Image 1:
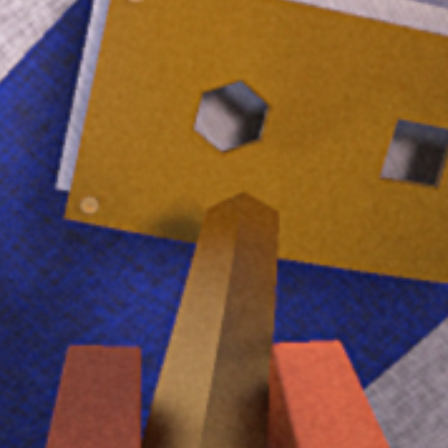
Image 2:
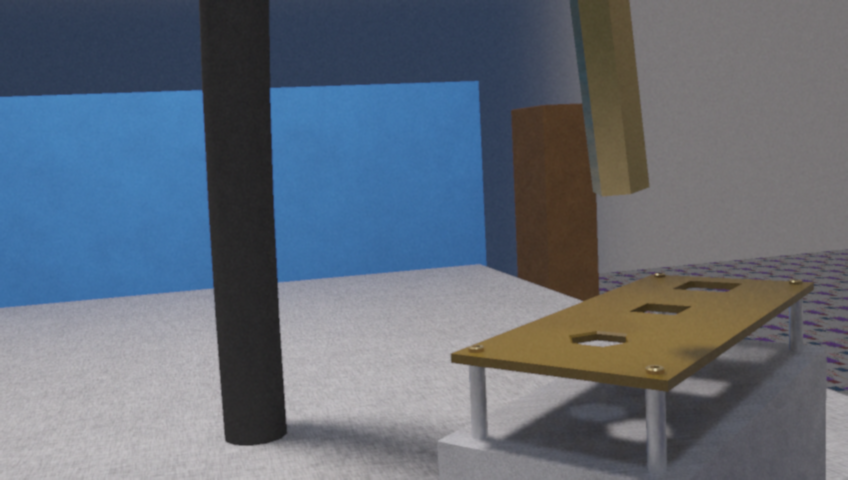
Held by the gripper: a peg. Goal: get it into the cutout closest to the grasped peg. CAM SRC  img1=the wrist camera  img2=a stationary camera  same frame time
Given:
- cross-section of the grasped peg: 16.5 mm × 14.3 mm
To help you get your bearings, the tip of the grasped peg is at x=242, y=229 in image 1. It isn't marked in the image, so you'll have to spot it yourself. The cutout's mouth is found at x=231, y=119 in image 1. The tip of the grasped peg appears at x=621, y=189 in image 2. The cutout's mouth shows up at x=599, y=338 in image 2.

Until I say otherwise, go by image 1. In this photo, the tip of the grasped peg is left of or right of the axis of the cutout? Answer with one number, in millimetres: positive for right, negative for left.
-4.6
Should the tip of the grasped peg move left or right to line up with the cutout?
Right
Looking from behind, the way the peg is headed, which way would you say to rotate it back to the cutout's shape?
Clockwise.
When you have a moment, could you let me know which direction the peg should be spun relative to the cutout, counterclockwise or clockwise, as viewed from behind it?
Clockwise
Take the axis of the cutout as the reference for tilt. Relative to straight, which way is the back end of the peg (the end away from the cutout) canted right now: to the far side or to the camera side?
Camera side
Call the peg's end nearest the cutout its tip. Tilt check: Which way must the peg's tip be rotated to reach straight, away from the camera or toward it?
The tip must be rotated 5.9° toward the camera.
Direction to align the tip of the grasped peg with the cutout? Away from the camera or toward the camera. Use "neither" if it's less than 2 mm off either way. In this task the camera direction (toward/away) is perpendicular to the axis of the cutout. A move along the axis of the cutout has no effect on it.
Toward
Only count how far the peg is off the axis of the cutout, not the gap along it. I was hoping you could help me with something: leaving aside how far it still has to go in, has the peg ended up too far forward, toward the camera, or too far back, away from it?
back
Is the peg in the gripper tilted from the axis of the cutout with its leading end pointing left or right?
Right
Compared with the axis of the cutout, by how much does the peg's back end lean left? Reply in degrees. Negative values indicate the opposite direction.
8.3
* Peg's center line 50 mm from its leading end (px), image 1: x=221, y=358
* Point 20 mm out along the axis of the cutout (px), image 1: x=241, y=147
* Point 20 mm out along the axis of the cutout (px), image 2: x=597, y=273
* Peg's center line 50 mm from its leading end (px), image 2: x=600, y=15
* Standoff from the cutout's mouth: 45.4 mm
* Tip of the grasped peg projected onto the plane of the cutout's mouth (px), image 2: x=624, y=341
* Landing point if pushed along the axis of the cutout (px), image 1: x=221, y=150
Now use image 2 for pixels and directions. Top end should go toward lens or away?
away
